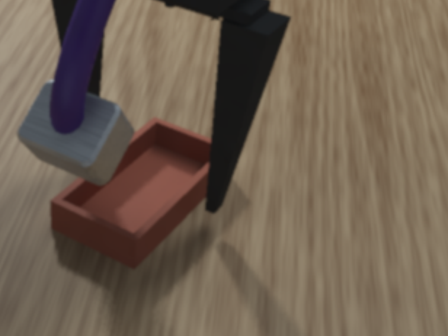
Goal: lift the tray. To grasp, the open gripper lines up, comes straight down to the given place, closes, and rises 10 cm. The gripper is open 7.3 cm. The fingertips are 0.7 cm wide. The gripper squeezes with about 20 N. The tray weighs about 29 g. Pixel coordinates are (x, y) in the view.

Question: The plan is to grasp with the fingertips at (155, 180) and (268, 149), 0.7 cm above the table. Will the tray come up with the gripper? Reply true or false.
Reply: true
